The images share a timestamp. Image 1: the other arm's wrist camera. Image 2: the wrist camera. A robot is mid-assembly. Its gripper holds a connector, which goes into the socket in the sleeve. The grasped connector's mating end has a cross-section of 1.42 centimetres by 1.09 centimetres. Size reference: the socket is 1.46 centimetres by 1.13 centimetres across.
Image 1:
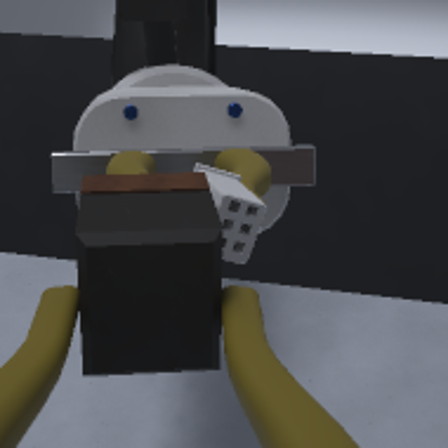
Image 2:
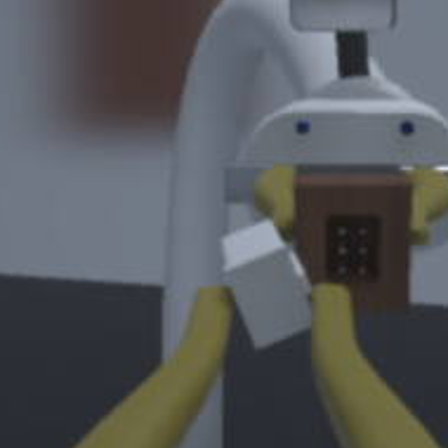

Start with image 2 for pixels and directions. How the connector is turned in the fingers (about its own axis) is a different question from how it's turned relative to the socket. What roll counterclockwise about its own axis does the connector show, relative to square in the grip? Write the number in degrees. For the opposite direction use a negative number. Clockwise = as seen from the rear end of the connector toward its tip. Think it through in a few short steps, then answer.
Across its tip, its midline runs from (231, 270) to (282, 249)
Square in the fingers, that would run from (230, 261) to (284, 258)
So it's rolled about 20° counterclockwise
=> +20
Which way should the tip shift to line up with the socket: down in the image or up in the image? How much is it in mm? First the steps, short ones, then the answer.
Tip at (257, 260), socket at (352, 249)
Gap along the axis ≈ 4.1 mm
Pushed straight in, it lands at (258, 255)
Its miss has a component of 5.0 px down in the image
Scale that way ≈ 4.73 px/mm
Offset = 5.0 / 4.73 = 1.1 mm
=> 1.1 mm up
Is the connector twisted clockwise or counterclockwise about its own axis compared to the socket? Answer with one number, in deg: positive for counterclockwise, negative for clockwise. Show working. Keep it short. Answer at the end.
Across its tip, its midline runs from (231, 270) to (282, 249)
Matched to the socket, that would run from (230, 261) to (284, 258)
So it's rolled about 20° counterclockwise
=> +20
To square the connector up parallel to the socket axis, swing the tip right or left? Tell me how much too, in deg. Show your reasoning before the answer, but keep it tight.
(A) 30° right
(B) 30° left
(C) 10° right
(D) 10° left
Tip at (257, 260)
20 mm back along its center line: (270, 295)
If it were straight, that would be at (249, 290)
The difference has a component of 20.3 px right
At about 5.75 px/mm, that's 20.3 / 5.75 = 3.5 mm
Its rear end leans asin(3.5 / 20) = 10° that way, so its tip points left
=> C
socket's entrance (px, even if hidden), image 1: (145, 236)
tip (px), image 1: (235, 230)
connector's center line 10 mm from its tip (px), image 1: (221, 214)
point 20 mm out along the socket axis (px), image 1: (142, 200)
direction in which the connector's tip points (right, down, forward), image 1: [0.26, 0.29, -0.92]
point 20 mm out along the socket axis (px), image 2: (359, 277)
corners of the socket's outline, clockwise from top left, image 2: (325, 214), (380, 214), (379, 283), (325, 283)
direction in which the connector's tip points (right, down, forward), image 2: [-0.20, -0.21, 0.96]
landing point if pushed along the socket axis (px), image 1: (238, 238)
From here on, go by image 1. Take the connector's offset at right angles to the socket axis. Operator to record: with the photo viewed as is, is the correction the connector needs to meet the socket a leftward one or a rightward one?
Leftward
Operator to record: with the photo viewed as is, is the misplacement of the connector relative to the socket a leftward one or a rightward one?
Rightward
